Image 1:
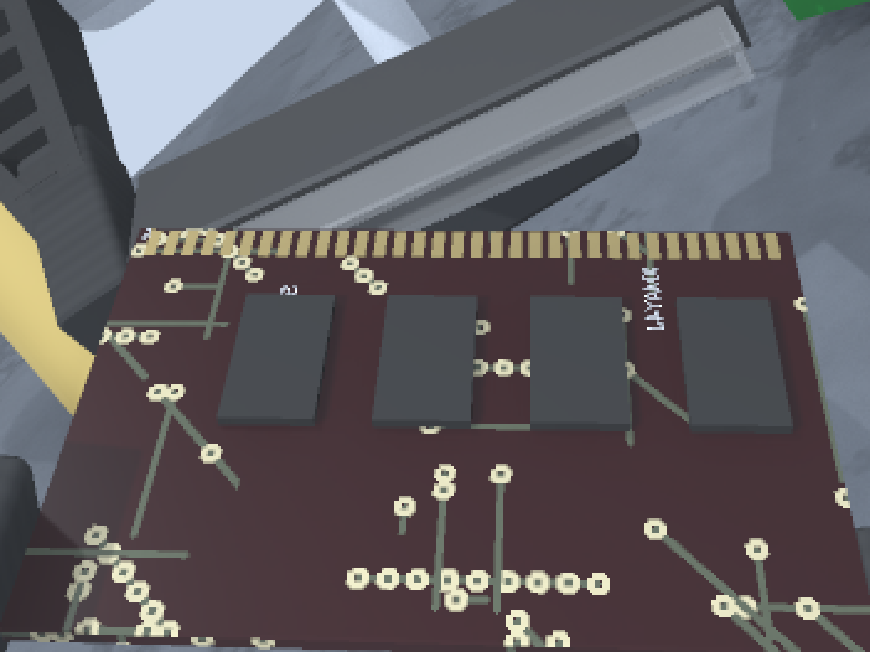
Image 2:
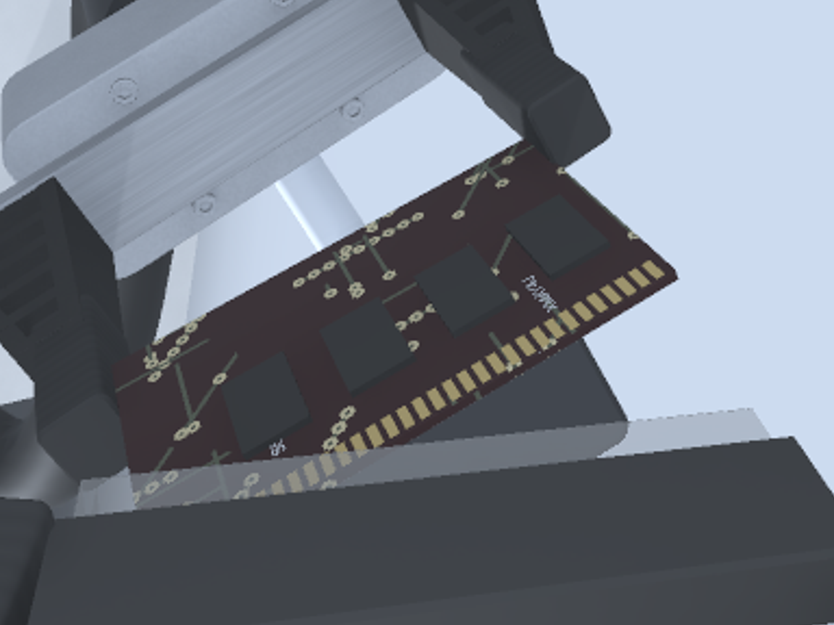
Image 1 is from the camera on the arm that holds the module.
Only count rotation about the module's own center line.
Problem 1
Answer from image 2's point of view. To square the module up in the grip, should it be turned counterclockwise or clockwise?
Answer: Counterclockwise
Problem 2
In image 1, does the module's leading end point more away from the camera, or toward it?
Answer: Away
